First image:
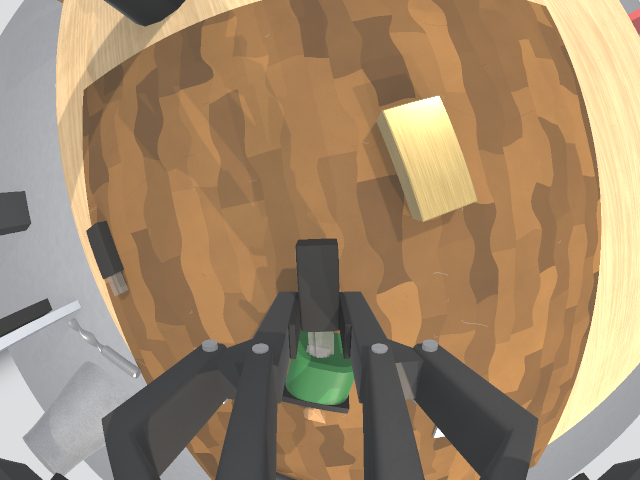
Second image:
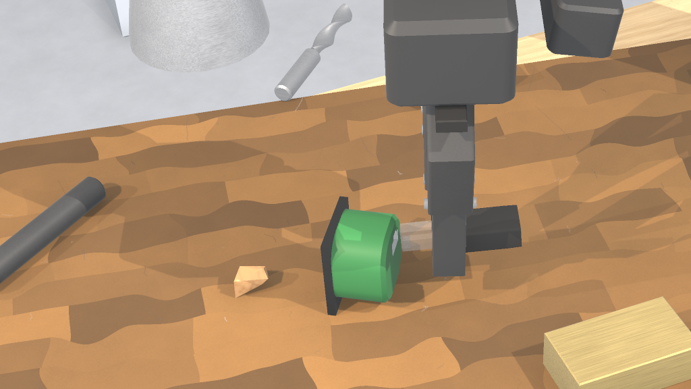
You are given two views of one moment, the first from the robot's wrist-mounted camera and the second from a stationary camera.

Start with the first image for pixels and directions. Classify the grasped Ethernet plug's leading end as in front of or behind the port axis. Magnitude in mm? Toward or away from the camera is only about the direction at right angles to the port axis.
in front, 4 mm
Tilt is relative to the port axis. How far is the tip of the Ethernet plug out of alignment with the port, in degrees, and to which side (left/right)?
14 degrees, right
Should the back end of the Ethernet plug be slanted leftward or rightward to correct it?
It should be slanted rightward.
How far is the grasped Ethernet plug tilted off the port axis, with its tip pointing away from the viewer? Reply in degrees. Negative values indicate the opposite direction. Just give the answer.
+5
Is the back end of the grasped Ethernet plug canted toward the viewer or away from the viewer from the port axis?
toward
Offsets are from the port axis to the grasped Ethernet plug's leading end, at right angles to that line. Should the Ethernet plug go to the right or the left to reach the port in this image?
The left
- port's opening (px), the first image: (318, 350)
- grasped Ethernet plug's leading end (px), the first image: (321, 351)
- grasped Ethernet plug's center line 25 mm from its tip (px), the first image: (319, 305)
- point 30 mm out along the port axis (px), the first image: (332, 298)
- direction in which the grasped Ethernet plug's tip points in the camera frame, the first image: [0.04, 0.98, 0.22]
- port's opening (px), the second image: (395, 242)
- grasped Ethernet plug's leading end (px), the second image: (400, 237)
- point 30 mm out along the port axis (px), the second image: (459, 249)
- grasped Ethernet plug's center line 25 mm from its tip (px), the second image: (455, 232)
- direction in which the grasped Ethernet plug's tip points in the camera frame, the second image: [-0.99, 0.10, 0.07]
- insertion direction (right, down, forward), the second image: [-0.97, -0.10, 0.23]
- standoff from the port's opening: 3 mm
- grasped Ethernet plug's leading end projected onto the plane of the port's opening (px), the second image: (394, 236)
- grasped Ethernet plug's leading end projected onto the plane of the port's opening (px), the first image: (320, 356)
